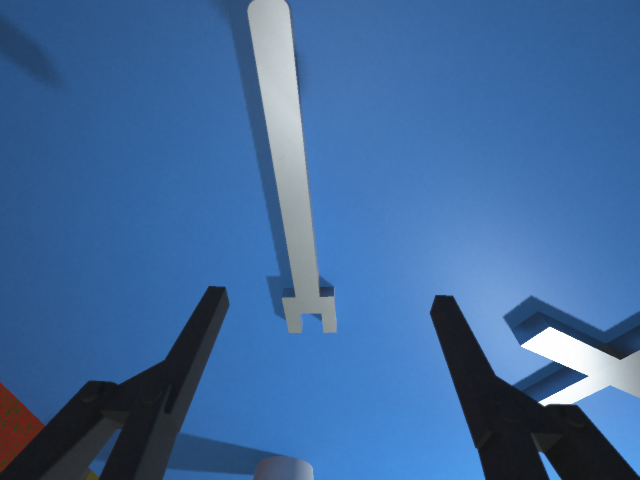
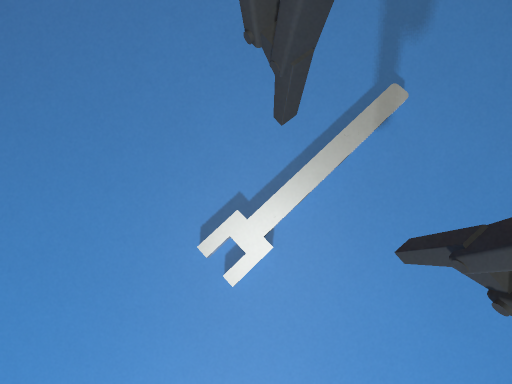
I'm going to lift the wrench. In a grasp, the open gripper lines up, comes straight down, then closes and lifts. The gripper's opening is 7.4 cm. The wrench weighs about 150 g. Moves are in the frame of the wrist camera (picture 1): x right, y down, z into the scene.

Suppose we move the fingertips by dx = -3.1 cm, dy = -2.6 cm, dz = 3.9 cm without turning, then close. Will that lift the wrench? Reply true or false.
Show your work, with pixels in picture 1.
Open fingertips: [188, 228] and [338, 233]
Their height above the table: 0.3 cm
Way in: clear.
The fingers overlap it by 0.4 cm from their tips.
Width at the pads: 1.3 cm
Once gripped, the pads press on it head-on.
Weight: about 150 g
Center of mass: [299, 229], 0.2 cm horizontally from the middle of where it's gripped
The pads can hold that.
Answer: true
